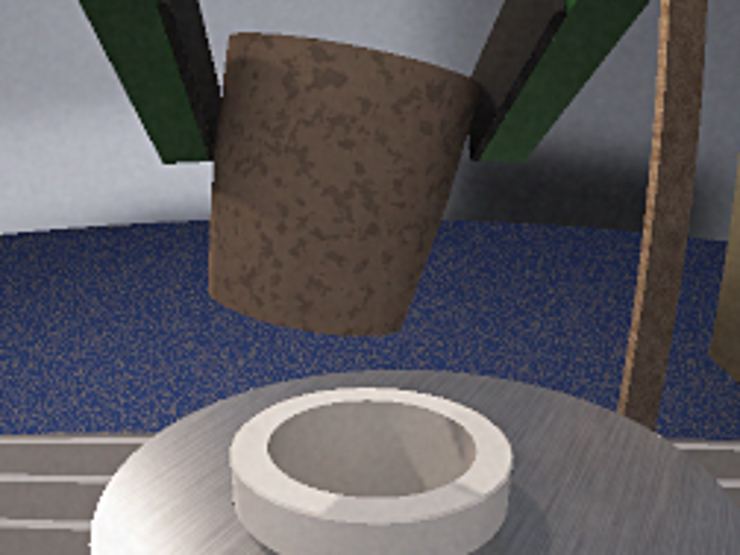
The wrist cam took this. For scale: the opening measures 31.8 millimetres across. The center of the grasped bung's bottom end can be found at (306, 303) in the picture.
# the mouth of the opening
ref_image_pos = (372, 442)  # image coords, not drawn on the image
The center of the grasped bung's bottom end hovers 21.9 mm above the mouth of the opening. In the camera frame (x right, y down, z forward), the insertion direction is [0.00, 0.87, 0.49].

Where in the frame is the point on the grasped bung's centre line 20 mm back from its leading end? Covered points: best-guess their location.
(334, 162)

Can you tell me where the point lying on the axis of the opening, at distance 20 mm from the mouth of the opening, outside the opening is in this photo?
(374, 316)

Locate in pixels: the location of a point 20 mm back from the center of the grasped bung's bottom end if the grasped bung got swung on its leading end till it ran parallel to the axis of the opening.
(304, 160)

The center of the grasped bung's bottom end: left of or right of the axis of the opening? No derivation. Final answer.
left

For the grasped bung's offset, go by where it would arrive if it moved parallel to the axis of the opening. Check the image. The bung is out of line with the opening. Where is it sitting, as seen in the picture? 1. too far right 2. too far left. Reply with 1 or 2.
2

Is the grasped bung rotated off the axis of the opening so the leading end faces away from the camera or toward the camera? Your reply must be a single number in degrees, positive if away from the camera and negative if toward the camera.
-2.8

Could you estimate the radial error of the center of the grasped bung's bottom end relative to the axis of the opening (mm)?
9.6
